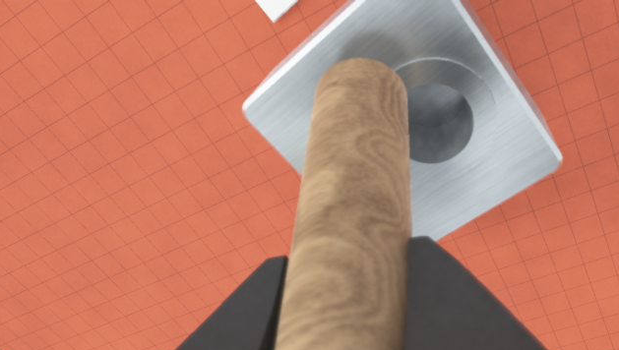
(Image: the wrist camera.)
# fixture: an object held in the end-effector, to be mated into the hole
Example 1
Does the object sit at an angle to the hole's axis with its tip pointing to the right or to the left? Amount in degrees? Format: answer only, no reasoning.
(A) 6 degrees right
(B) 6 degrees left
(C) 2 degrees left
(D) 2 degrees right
B
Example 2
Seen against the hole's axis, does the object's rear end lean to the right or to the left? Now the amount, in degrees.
6 degrees right
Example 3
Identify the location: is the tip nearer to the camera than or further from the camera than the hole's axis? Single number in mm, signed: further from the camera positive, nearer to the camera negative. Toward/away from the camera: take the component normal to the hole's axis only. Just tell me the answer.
-7.6
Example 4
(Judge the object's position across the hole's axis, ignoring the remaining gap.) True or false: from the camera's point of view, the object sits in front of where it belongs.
True
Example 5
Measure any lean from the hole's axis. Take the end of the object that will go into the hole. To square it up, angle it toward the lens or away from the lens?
Away from the lens
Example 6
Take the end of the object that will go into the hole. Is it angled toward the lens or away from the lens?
Toward the lens
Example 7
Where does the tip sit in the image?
[361, 100]
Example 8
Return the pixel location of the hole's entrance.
[431, 125]
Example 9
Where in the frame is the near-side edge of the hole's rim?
[439, 84]
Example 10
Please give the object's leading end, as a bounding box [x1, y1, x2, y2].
[315, 58, 407, 136]
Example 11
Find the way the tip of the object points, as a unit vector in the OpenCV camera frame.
[0.01, -0.78, 0.63]
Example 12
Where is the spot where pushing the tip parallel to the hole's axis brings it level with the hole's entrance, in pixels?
[365, 86]
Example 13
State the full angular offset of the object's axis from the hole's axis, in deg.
16
